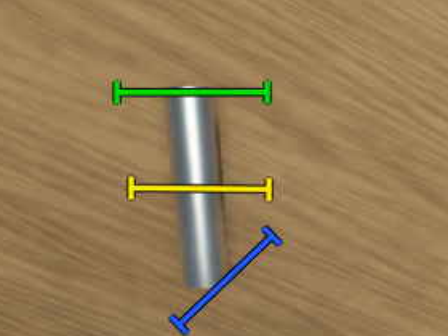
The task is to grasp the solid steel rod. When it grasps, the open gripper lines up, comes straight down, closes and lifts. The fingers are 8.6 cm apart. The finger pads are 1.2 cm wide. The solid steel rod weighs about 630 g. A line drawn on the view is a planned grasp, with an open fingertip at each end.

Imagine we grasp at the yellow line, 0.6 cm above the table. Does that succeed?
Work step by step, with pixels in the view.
Open fingertips: (131, 187) and (269, 189)
Way in: clear.
The fingers overlap it by 2.5 cm from their tips.
Width at the pads: 3.0 cm
Once gripped, the pads press on it head-on.
Weight: about 630 g
Center of mass: (198, 191), 0.1 cm horizontally from the middle of where it's gripped
The pads can hold that.
Answer: Yes
